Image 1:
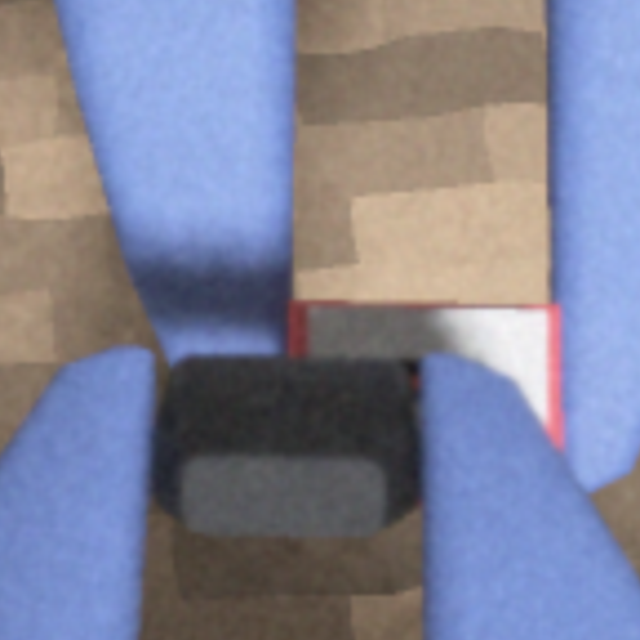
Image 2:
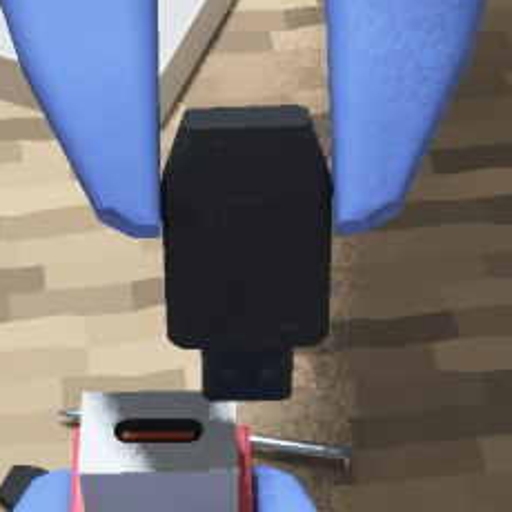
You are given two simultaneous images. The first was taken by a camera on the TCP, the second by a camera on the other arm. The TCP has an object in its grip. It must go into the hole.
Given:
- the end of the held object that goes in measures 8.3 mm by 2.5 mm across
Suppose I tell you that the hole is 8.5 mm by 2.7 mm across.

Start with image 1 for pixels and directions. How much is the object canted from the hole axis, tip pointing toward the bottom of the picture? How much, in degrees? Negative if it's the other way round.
-19

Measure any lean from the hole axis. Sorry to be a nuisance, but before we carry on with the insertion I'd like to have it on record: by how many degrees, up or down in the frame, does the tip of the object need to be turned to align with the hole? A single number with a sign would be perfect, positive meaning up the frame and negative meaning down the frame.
-19°

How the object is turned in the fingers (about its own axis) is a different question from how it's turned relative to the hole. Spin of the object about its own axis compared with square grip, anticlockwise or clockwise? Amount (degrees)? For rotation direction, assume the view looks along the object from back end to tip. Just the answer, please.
0°
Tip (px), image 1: [292, 374]
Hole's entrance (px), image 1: [427, 381]
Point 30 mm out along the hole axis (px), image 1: [442, 318]
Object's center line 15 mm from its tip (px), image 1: [287, 434]
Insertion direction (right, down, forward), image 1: [0.07, 0.30, 0.95]
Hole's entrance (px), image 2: [158, 430]
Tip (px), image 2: [247, 394]
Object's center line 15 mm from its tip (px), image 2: [246, 254]
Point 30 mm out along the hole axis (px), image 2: [146, 220]
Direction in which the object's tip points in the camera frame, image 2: [0.05, 0.86, 0.51]
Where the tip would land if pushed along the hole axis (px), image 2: [246, 426]
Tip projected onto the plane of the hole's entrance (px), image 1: [294, 383]
